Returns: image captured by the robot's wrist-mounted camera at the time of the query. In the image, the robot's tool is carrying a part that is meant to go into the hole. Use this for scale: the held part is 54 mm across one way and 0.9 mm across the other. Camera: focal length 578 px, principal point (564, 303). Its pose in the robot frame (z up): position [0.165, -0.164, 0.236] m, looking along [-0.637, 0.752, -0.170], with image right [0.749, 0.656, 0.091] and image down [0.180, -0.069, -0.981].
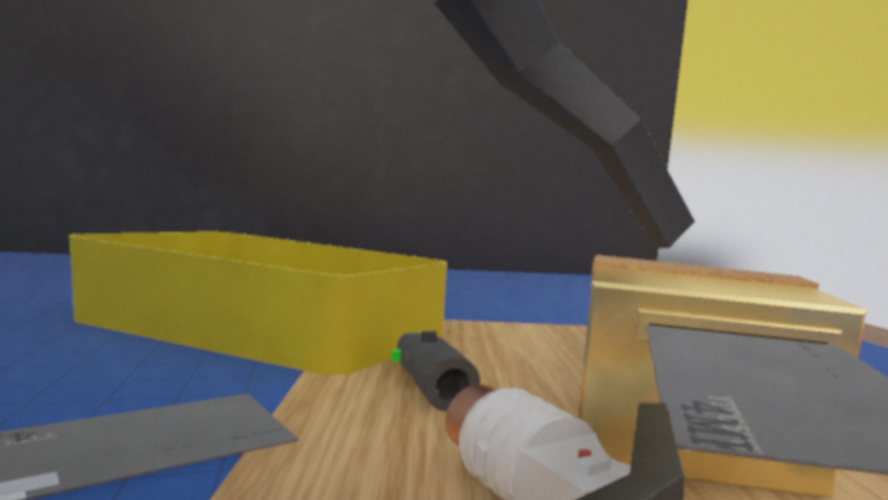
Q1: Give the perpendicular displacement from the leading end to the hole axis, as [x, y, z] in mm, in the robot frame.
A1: [1.9, 1.3, -2.7]
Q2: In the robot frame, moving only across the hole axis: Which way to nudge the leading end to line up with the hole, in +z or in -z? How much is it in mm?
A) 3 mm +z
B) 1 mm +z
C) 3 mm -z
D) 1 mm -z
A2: C
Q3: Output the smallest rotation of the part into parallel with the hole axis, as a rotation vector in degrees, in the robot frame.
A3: [0, 0, 0]
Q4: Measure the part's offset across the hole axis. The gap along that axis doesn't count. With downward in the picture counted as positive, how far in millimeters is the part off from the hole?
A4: -3 mm
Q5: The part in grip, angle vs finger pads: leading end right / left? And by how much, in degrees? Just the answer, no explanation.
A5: 0 degrees
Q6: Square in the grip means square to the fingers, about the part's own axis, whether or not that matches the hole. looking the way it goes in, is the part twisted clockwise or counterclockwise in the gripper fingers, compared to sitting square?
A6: clockwise
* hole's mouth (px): (736, 335)
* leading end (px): (740, 336)
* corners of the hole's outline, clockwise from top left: (649, 322), (826, 341), (825, 348), (649, 329)
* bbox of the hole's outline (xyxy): [649, 322, 826, 348]
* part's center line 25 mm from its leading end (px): (761, 359)
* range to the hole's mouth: 18.9 cm
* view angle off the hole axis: 16 degrees
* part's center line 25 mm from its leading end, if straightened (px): (761, 359)
